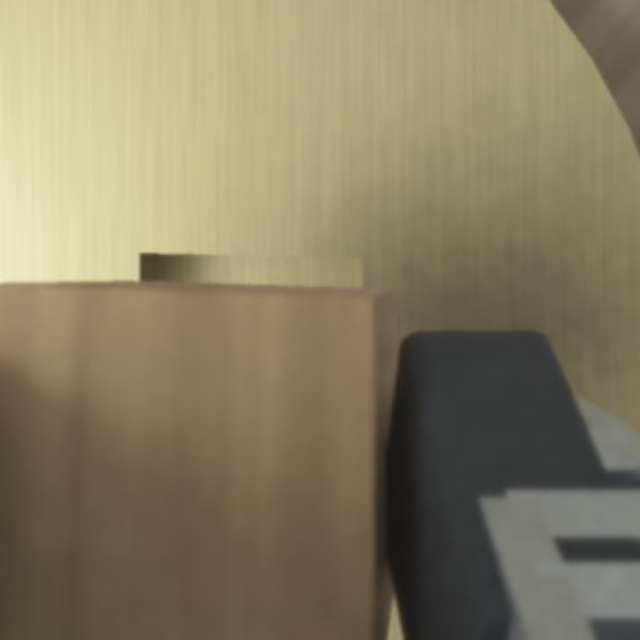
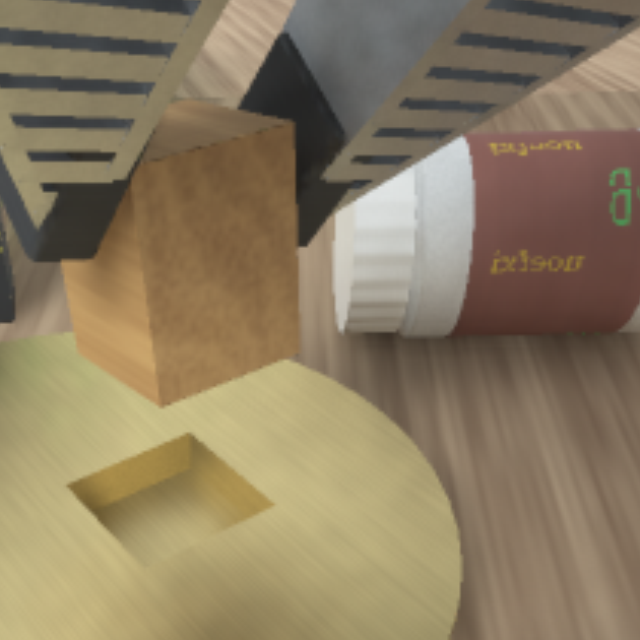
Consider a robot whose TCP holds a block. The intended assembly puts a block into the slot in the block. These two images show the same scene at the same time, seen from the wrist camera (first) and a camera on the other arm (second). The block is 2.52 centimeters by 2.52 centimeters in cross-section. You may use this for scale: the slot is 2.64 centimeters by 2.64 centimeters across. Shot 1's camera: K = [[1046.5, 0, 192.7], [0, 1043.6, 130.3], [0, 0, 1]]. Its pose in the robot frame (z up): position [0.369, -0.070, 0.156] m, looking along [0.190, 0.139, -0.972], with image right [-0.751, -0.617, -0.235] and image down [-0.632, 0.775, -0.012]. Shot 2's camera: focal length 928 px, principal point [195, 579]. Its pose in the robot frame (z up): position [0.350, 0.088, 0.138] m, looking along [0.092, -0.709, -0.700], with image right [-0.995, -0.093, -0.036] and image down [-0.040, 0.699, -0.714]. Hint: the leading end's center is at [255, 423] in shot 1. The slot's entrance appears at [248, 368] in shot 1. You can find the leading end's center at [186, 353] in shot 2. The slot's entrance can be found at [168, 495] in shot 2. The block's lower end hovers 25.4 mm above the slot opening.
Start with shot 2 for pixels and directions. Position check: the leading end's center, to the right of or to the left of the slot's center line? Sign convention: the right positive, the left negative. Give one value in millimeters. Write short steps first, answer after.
Leading end at [186, 353], slot at [168, 495]
Gap along the axis ≈ 25.4 mm
Pushed straight in, it lands at [192, 481]
Its miss has a component of 24.8 px to the right
Scale that way ≈ 5.74 px/mm
Offset = 24.8 / 5.74 = 4.3 mm
=> 4.3

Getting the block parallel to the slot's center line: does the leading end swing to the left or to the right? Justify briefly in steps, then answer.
Leading end at [186, 353]
30 mm back along its center line: [164, 149]
If it were straight, that would be at [176, 155]
The difference has a component of 12.2 px to the left
At about 7.4 px/mm, that's 12.2 / 7.4 = 1.6 mm
Its tail end leans asin(1.6 / 30) = 3° that way, so its leading end points to the right
=> Left

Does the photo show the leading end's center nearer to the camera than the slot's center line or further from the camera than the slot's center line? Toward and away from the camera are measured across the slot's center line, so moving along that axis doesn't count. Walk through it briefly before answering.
Shot 2: leading end at [186, 353], slot at [168, 495]
Shot 1: leading end at [255, 423], slot at [248, 368]
Let g be the gap along the axis, d the offset away from shot 2's camera, and s the offset to the right in shot 2
s ≈ 4.3 mm
In shot 2 it looks 21.7 mm out along the axis: 0.78 g + 0.63 d - 0.01 s = 21.7
In shot 1 it looks 3.2 mm out along the axis: 0.28 g - 0.95 d - 0.16 s = 3.2
Solving: g = 25.2 mm, d = 3.3 mm
=> Further

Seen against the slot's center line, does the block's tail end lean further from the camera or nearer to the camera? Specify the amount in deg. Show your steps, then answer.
If it were straight, the block would be seen about 59° from end-on
It's seen about 65° from end-on
Its tail end leans 65 - 59 = 6° further from the camera, so its leading end points nearer to the camera
=> Further, 6°

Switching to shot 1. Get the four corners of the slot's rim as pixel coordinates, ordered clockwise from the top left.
[139, 252], [362, 258], [363, 491], [139, 474]

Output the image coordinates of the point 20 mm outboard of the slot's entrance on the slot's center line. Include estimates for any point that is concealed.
[210, 411]

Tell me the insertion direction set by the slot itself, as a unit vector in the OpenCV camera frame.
[0.24, 0.01, 0.97]

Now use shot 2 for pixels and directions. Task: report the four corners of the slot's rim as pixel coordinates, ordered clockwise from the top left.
[65, 485], [189, 432], [276, 505], [143, 568]

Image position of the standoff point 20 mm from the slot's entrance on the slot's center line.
[161, 396]

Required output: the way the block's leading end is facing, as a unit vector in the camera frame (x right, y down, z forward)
[0.10, 0.78, 0.62]

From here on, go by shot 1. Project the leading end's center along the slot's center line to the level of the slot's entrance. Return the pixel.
[294, 366]
